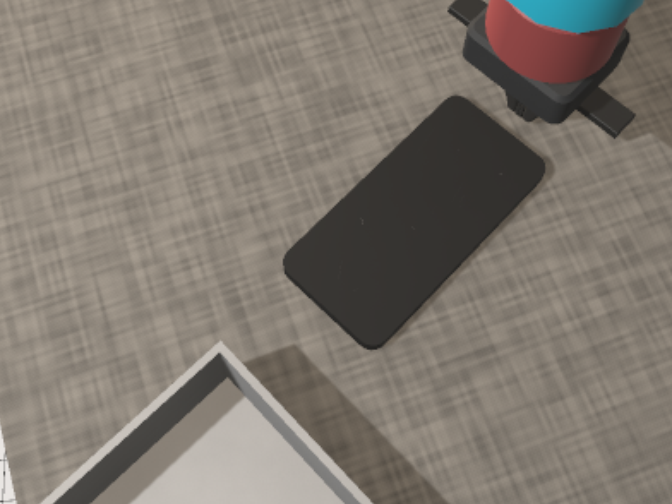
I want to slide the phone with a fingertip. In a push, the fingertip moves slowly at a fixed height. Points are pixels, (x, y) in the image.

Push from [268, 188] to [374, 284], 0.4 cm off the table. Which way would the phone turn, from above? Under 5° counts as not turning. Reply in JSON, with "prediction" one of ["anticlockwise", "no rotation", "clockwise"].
{"prediction": "anticlockwise"}
